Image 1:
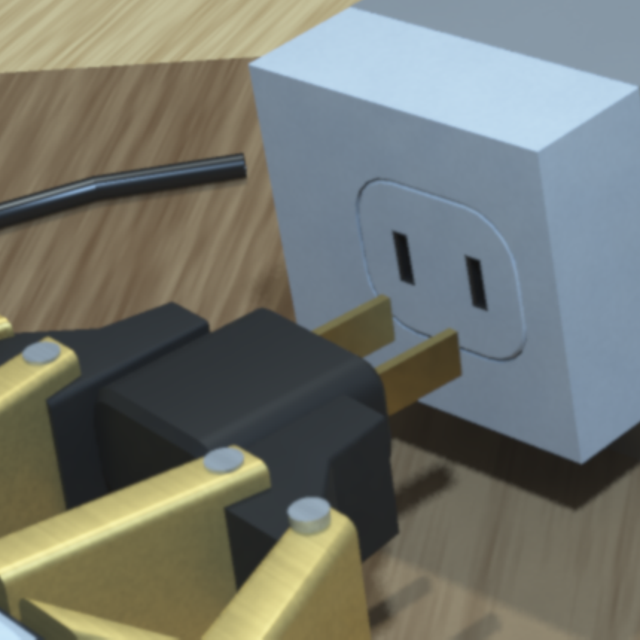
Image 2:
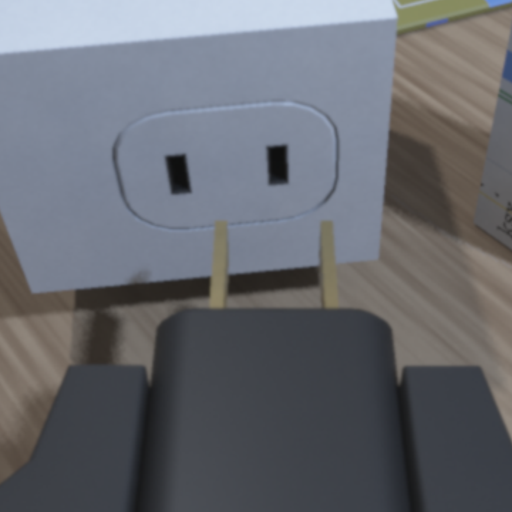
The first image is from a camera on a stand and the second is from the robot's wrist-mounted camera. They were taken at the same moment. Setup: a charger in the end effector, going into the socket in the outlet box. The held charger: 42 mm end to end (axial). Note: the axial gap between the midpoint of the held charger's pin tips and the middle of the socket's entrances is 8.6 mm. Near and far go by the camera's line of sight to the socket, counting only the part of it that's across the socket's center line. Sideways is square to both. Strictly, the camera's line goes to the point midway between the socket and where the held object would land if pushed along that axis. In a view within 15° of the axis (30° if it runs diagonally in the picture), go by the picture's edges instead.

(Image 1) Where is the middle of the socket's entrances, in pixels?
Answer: (439, 270)
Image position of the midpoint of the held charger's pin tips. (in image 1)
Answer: (424, 333)
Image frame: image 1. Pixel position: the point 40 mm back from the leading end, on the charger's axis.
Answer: (167, 470)
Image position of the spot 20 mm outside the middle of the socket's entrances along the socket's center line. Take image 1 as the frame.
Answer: (328, 342)
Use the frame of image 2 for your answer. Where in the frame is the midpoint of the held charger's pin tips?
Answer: (273, 235)
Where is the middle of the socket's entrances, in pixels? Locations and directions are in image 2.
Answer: (228, 170)
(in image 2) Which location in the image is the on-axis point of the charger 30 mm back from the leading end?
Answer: (274, 471)
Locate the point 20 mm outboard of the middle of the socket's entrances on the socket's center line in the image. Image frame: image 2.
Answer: (238, 302)
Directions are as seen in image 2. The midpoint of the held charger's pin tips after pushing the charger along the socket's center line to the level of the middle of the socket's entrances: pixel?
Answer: (267, 182)
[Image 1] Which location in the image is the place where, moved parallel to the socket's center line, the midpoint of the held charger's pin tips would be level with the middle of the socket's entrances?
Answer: (471, 301)
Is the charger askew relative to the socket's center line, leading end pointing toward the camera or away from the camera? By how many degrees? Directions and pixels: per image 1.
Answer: toward, 3°
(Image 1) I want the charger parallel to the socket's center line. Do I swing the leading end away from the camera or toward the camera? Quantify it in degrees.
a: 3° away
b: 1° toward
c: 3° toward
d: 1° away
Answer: a
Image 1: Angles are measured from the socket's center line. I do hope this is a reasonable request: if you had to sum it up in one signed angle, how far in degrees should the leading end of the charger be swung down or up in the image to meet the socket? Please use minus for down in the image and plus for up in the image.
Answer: +5°
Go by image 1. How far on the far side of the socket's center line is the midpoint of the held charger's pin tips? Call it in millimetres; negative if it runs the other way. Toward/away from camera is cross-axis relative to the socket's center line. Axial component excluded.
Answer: -2.0
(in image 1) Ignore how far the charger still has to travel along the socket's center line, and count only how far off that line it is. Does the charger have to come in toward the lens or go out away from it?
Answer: out
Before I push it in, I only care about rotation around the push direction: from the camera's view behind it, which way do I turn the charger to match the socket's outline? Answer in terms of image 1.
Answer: Counterclockwise
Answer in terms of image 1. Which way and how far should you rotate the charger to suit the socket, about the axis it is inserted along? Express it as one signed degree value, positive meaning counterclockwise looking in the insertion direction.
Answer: +2°
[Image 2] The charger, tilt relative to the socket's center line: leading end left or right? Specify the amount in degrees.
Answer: right, 5°
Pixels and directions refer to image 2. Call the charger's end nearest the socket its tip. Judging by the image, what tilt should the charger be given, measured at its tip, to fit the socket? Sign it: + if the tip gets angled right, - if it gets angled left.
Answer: -5°
